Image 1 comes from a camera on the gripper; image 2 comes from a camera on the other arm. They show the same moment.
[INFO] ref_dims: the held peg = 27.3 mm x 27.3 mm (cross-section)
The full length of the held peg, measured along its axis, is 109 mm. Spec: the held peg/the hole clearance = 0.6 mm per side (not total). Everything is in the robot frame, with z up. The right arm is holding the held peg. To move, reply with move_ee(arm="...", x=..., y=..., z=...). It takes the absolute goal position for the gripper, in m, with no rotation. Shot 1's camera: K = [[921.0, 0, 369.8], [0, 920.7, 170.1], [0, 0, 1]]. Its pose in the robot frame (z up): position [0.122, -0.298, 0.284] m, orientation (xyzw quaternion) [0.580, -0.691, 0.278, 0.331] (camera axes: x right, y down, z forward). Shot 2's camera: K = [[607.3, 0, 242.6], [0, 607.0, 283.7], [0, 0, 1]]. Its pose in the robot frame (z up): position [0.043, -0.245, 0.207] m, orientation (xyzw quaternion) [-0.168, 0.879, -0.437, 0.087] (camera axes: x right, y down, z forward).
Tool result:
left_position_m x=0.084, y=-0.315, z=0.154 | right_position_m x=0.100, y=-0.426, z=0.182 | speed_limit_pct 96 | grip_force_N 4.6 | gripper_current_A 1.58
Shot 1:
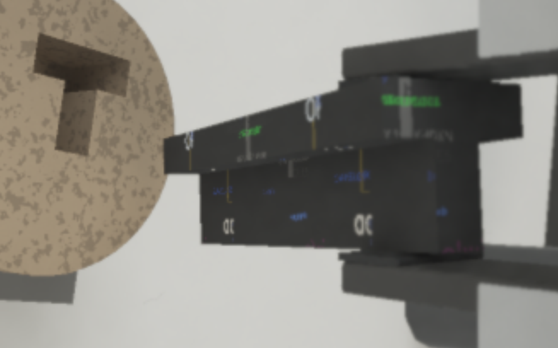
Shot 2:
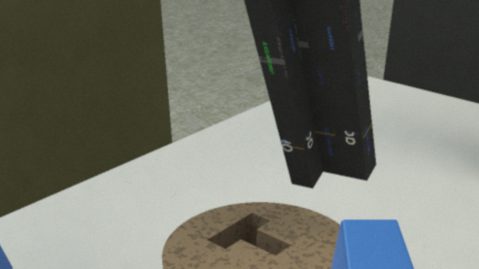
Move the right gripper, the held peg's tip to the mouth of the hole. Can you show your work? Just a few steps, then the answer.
Now at x=0.100, y=-0.426, z=0.182
Move by x=0.027, y=0.017, z=-0.029
x: 0.100 + 0.027 = 0.127
y: -0.426 + 0.017 = -0.409
z: 0.182 - 0.029 = 0.153
Answer: move_ee(arm="right", x=0.127, y=-0.409, z=0.153)
